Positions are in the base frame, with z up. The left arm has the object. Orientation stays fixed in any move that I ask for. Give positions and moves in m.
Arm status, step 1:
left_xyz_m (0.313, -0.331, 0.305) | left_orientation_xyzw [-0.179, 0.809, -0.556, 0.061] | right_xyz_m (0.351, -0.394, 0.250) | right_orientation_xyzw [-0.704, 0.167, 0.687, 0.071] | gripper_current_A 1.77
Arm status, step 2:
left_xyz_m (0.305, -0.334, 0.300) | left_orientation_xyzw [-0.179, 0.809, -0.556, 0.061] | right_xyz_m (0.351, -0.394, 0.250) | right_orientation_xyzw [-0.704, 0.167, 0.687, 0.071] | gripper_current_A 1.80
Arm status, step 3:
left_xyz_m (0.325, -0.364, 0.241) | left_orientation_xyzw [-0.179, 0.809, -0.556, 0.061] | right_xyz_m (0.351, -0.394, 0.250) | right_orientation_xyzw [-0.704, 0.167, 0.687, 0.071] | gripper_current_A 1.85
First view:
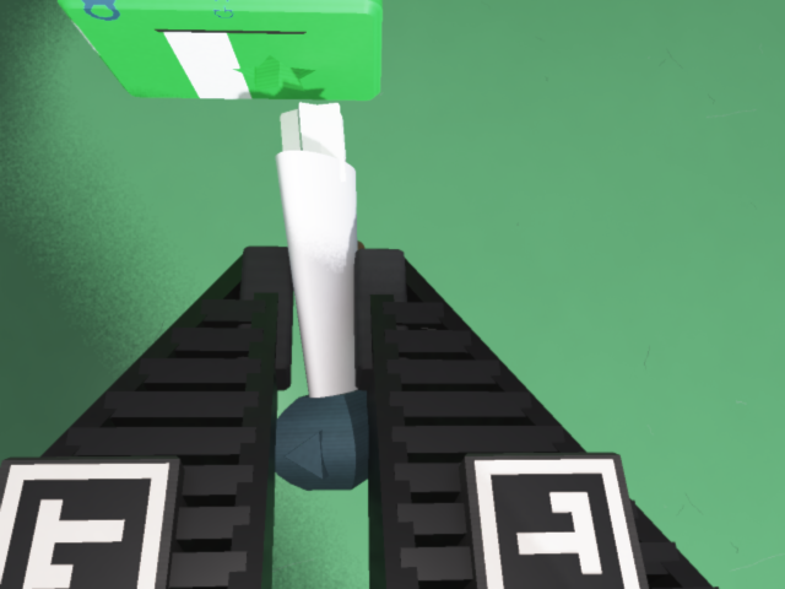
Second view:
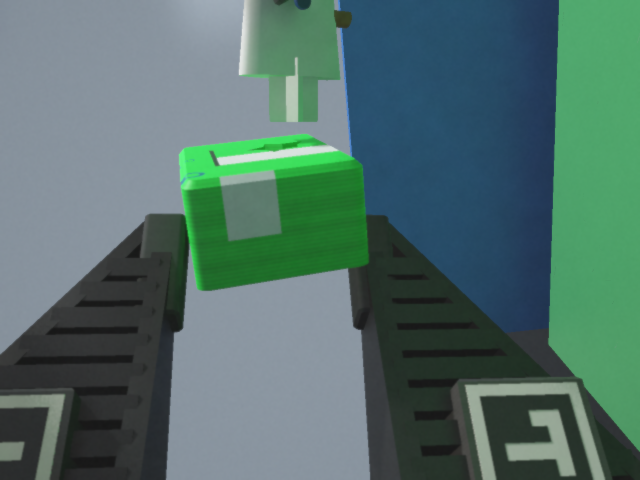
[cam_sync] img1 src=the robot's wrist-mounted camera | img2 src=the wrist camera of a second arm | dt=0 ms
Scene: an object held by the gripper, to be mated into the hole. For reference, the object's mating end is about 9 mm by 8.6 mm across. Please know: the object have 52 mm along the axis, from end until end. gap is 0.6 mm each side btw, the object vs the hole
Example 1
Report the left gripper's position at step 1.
(0.313, -0.331, 0.305)
